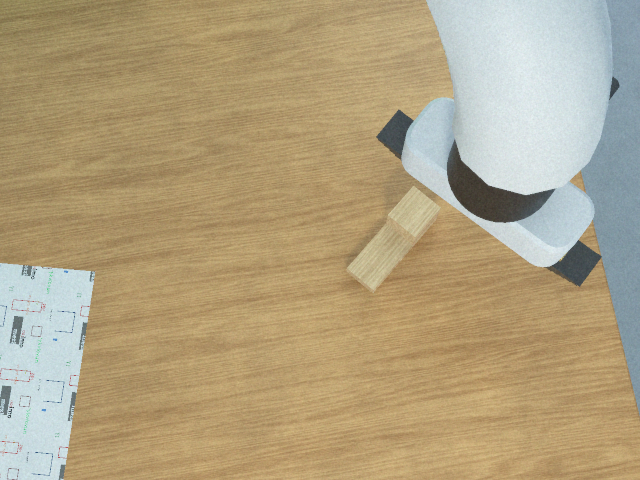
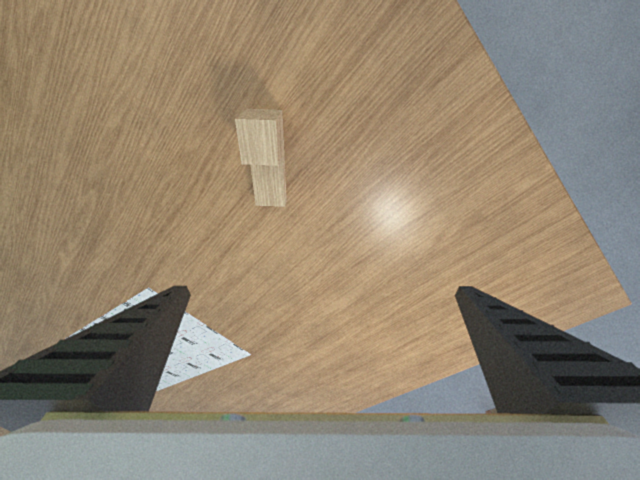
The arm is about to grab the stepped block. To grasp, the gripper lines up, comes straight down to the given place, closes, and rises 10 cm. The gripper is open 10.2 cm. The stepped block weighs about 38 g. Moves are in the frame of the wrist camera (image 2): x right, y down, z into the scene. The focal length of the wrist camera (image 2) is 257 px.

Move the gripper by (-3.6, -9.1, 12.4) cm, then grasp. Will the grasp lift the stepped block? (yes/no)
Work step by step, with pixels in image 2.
Open fingertips: (220, 157) and (337, 157)
Their height above the table: 2.6 cm
Way in: clear.
The fingers overlap it by 1.4 cm from their tips.
Width at the pads: 2.9 cm
Once gripped, the pads press on it head-on.
Weight: about 38 g
Center of mass: (265, 152), 0.2 cm horizontally from the middle of where it's gripped
The pads can hold that.
Answer: yes

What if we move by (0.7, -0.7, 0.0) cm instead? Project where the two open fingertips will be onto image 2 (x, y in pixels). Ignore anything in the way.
(208, 270) and (476, 271)

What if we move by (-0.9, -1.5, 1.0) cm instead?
(180, 250) and (423, 250)
